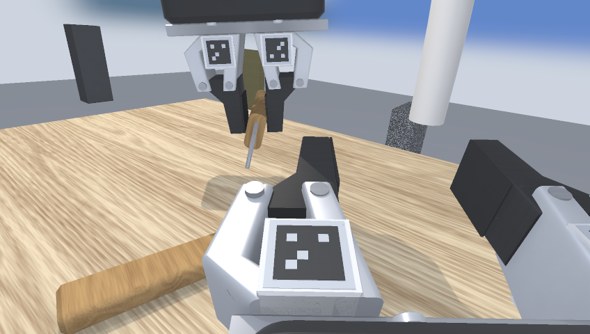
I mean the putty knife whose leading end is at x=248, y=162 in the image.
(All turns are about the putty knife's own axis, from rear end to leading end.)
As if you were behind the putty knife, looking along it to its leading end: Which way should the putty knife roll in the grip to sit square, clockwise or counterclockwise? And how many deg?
Clockwise, 16°
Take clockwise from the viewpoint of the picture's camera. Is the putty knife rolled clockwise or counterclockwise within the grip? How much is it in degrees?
Clockwise, 16°
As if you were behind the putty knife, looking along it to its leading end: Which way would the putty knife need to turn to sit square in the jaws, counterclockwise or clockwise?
Clockwise
